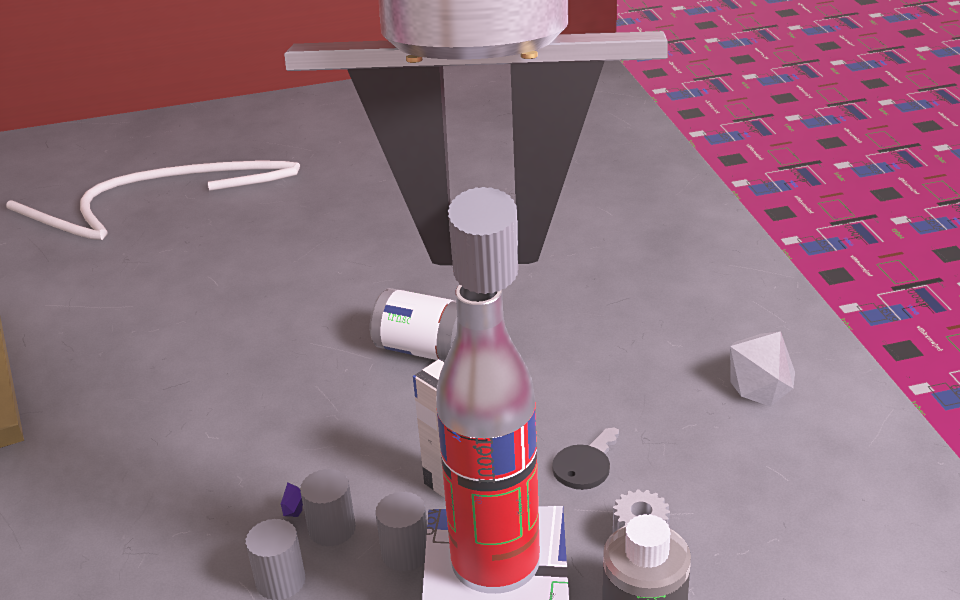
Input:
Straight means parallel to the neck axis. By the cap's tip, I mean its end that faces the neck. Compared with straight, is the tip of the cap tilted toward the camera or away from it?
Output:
The tip is tilted 13° away from the camera.
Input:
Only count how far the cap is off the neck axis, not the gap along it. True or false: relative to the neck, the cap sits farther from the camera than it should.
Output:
False
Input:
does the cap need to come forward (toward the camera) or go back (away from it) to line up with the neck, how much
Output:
back, 2 mm
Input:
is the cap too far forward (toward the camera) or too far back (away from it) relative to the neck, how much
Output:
too far forward, 2 mm
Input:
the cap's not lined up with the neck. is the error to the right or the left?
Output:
to the right
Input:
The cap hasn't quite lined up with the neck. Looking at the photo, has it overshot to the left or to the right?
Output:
It has overshot to the right.
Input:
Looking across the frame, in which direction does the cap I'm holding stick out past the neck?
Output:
To the right.
